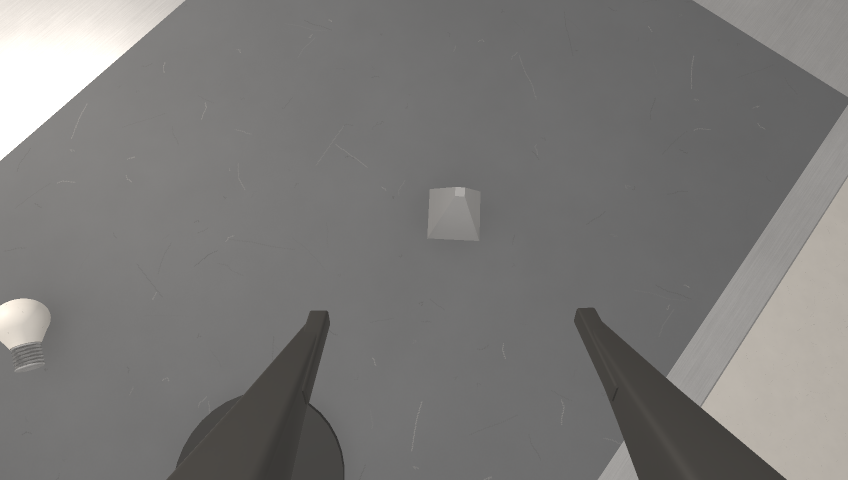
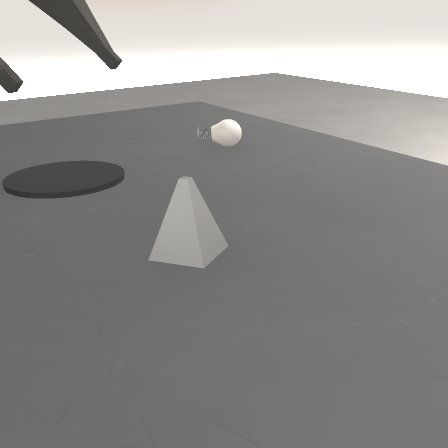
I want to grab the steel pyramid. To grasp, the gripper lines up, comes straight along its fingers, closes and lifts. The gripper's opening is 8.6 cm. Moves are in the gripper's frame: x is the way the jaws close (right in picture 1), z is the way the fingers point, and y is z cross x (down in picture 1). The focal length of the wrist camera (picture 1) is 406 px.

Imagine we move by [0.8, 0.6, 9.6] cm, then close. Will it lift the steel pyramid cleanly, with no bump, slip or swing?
Yes.

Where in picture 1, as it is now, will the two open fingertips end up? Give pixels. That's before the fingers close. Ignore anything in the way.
[377, 206] and [531, 205]

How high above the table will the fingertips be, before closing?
1.6 cm

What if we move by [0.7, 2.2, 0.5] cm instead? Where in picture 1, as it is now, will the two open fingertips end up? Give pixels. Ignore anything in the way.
[356, 349] and [576, 347]

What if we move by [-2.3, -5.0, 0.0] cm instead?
[225, 187] and [526, 185]

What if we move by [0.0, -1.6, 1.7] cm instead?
[332, 251] and [567, 249]

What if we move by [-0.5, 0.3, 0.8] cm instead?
[322, 308] and [553, 306]

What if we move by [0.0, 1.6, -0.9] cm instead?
[330, 367] and [574, 364]

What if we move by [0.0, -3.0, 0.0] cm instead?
[316, 244] and [593, 241]

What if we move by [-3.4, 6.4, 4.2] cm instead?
[295, 353] and [460, 351]
